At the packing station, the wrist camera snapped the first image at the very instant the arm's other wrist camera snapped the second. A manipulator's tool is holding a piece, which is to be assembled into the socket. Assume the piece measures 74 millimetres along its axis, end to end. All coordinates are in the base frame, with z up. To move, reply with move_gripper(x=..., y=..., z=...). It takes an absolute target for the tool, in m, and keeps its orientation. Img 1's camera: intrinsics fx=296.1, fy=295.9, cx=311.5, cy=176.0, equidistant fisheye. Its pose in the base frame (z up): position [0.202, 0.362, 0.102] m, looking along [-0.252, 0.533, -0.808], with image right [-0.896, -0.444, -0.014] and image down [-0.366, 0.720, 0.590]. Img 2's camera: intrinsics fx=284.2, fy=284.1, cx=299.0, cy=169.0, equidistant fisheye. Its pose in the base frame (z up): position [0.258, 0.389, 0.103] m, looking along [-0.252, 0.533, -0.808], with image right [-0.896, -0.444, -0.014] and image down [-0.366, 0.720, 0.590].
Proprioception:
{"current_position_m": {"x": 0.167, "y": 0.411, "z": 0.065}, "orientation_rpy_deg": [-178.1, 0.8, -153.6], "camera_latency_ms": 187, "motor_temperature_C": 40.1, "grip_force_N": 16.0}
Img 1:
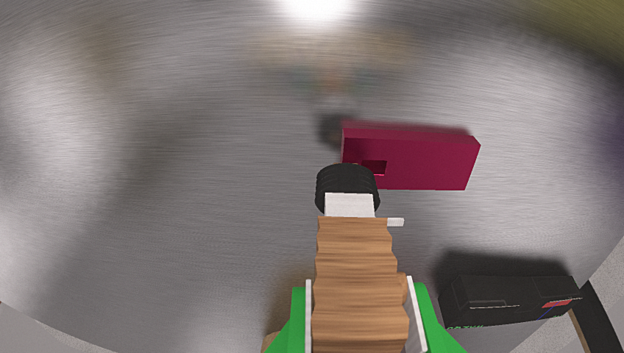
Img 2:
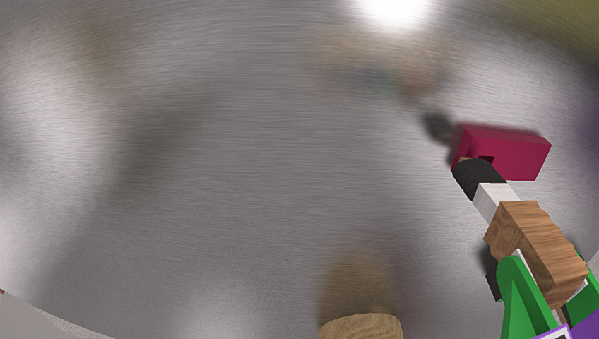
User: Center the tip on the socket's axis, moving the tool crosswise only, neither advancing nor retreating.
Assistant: move_gripper(x=0.157, y=0.406, z=0.065)

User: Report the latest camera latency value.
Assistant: 187 ms
